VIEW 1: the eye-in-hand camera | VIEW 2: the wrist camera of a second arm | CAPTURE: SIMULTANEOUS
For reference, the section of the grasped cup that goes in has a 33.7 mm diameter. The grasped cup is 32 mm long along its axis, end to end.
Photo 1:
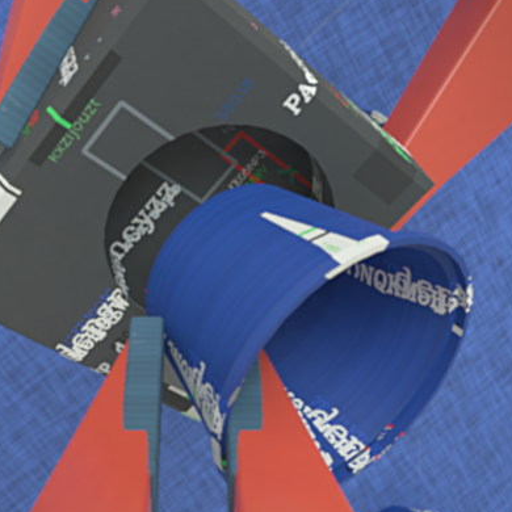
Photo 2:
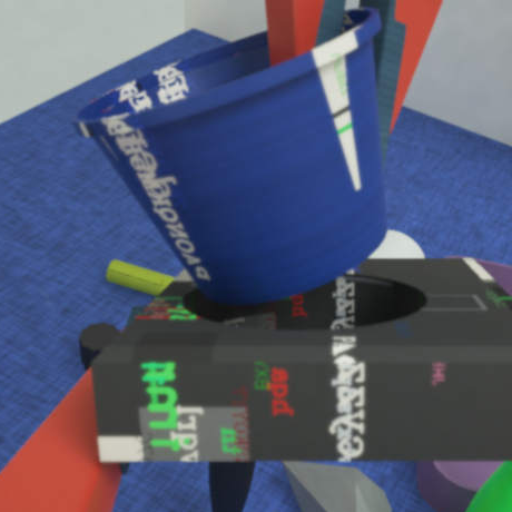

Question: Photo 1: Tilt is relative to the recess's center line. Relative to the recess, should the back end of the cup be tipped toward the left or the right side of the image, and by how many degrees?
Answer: Toward the left side, 20 degrees
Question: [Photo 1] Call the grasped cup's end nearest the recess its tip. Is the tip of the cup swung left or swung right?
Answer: It's swung left.
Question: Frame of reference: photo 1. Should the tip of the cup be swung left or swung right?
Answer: It should be swung right.
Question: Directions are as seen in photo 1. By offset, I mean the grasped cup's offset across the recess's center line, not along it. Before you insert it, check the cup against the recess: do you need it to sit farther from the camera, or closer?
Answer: Closer
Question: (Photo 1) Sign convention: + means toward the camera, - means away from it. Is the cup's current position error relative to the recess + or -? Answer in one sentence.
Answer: The error is -.
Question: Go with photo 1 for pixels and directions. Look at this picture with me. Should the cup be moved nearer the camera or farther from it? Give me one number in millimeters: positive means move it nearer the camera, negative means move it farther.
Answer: +3 mm
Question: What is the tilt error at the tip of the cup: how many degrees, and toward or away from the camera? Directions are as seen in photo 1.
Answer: 9° toward the camera
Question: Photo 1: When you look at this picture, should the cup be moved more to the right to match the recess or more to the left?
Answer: right
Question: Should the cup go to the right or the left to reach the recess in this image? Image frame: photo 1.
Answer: The right
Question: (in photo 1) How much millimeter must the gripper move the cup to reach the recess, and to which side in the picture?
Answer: 1 mm to the right
